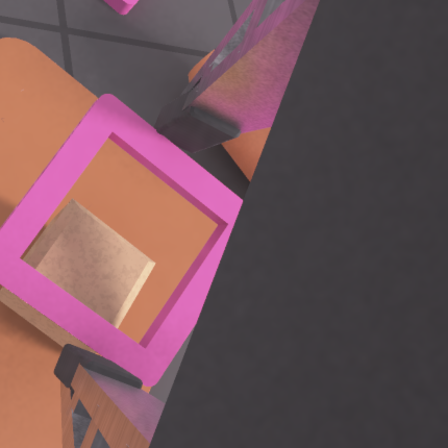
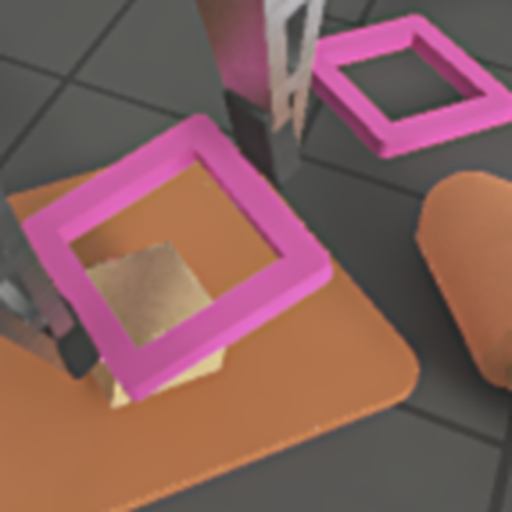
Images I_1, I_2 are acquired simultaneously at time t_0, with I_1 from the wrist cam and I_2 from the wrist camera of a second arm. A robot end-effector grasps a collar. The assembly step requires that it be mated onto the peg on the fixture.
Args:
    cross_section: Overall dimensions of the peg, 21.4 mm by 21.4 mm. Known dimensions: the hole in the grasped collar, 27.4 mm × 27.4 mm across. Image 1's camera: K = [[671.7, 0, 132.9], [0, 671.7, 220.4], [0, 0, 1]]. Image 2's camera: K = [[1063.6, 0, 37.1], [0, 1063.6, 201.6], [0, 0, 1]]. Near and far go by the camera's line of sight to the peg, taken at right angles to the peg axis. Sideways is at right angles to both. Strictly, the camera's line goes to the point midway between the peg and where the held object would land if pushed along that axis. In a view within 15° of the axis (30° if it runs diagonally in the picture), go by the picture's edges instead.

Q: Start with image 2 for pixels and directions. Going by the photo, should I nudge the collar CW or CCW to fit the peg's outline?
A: Nudge it 2° CW.

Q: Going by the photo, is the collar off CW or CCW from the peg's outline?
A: It's off 2° CCW.

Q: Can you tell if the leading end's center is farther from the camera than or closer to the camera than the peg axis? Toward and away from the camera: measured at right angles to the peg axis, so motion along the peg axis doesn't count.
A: farther

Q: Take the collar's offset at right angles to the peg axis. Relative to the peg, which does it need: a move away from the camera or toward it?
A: toward

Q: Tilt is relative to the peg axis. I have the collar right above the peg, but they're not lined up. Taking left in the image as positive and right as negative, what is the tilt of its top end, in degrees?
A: 16°

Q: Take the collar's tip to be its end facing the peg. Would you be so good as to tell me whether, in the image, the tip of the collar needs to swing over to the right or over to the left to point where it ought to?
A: It needs to swing 16° over to the left.

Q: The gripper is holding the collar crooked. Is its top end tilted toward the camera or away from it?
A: toward

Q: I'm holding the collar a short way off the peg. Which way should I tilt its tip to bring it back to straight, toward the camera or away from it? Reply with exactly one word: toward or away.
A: toward

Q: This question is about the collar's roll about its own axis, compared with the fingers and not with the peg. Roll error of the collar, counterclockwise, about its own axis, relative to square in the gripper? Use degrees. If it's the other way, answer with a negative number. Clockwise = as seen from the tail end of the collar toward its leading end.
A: -13

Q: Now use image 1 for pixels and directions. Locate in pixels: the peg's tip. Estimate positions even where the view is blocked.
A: (92, 267)

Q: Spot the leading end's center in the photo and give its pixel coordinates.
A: (121, 240)

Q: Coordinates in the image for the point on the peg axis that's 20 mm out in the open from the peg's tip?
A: (140, 231)

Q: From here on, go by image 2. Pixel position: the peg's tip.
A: (145, 292)

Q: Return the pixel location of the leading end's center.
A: (172, 256)

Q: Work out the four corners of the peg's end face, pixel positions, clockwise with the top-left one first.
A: (78, 271), (165, 243), (215, 313), (124, 345)

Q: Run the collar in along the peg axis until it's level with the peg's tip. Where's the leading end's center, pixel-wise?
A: (167, 287)

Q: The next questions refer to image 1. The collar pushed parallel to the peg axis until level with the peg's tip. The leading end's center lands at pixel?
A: (104, 254)

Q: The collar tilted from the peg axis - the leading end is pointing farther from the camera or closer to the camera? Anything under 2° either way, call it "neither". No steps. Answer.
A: farther
